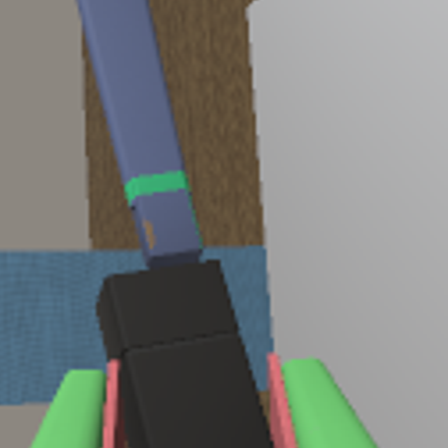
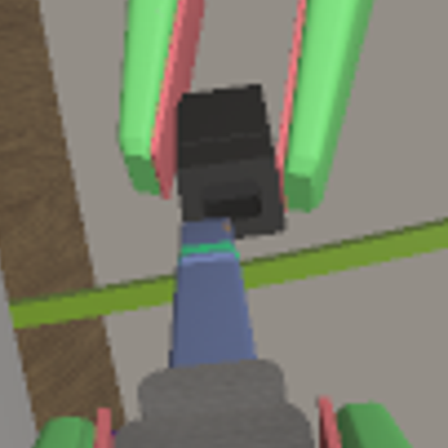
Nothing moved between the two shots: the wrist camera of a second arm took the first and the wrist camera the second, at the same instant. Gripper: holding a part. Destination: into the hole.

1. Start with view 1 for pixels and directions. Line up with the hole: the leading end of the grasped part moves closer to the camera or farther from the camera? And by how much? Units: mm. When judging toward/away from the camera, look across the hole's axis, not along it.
closer, 2.7 mm
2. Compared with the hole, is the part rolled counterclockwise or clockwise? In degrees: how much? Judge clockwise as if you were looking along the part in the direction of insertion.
clockwise, 1°
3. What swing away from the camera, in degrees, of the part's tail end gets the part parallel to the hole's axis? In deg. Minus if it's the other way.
+1
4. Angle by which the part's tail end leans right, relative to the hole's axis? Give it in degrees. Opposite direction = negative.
+1
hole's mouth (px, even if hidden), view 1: (156, 285)
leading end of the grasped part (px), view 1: (175, 259)
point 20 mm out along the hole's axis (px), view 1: (108, 95)
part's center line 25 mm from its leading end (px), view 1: (120, 33)
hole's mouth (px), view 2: (231, 201)
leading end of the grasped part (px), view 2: (206, 235)
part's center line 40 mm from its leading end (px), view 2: (216, 439)
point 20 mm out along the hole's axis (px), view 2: (241, 287)
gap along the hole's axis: 3.0 mm
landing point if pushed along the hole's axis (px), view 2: (206, 223)
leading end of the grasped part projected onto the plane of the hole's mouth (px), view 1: (183, 288)
